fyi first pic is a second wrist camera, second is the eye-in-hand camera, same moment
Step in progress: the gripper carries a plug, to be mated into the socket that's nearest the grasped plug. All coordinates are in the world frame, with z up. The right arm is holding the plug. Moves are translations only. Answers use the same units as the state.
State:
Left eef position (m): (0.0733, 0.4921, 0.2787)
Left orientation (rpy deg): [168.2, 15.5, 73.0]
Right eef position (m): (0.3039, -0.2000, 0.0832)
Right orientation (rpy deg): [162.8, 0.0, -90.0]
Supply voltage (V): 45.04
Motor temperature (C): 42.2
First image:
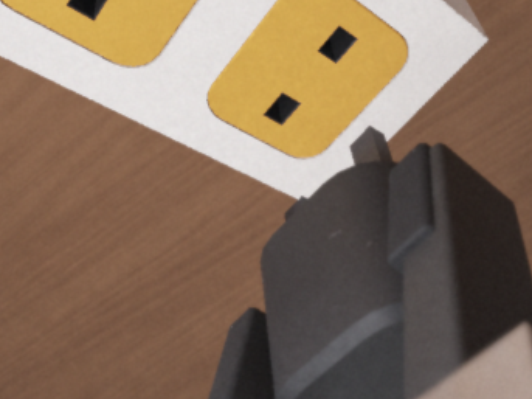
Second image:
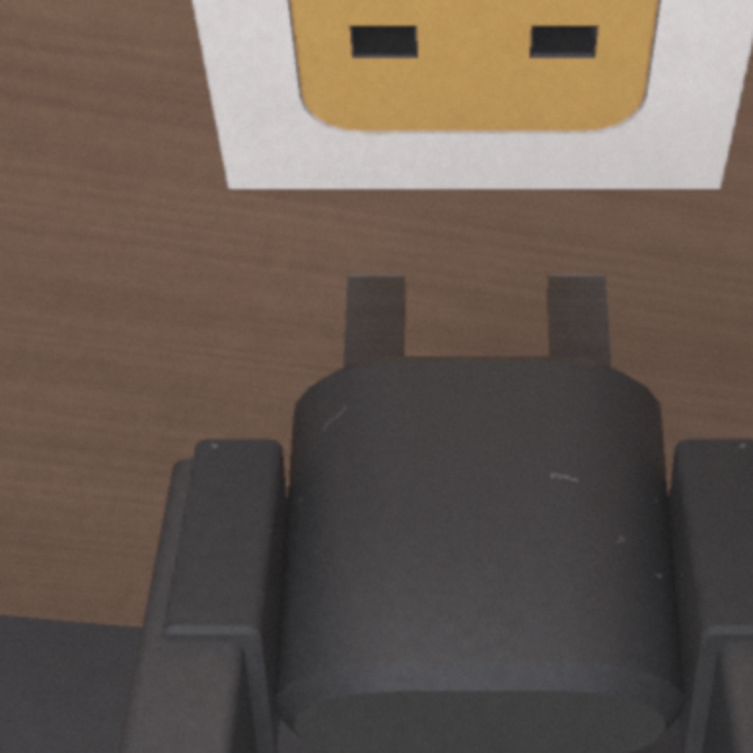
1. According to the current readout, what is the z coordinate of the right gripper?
0.0832 m
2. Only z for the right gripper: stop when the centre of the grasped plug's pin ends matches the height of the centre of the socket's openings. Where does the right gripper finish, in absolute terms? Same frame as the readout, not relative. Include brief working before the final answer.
Now at (0.3039, -0.2000, 0.0832)
Move by (0.0000, 0.0000, -0.0353)
x: 0.3039 + 0.0000 = 0.3039
y: -0.2000 + 0.0000 = -0.2000
z: 0.0832 - 0.0353 = 0.0479
Final answer: (0.3039, -0.2000, 0.0479)
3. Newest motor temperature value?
42.2 C
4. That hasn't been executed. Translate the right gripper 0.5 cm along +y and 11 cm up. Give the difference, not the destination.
(0.0000, 0.0050, 0.1100)
